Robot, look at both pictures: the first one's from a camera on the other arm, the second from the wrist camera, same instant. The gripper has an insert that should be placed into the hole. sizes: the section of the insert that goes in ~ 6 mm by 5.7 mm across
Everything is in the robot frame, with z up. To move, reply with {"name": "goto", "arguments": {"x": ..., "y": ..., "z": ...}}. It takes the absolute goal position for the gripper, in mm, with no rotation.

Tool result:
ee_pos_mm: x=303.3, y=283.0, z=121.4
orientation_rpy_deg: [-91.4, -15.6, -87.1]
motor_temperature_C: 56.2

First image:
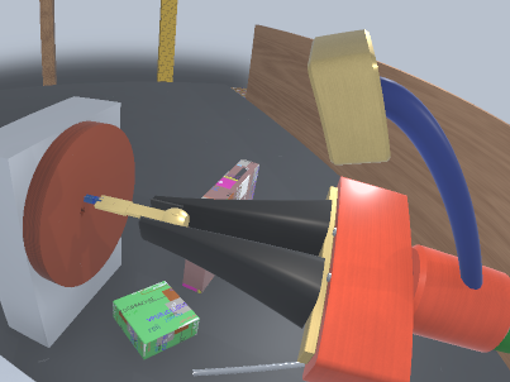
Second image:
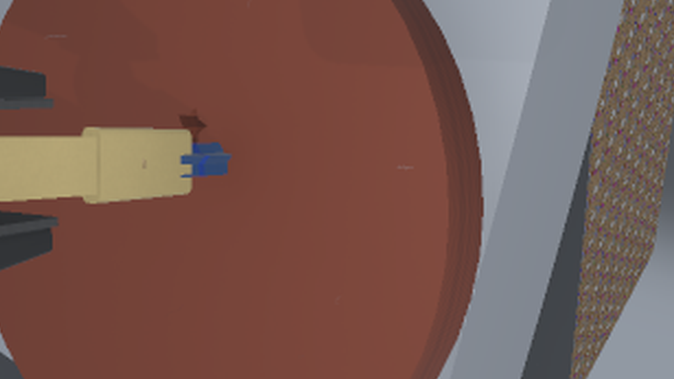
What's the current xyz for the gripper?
x=303.3, y=283.0, z=121.4
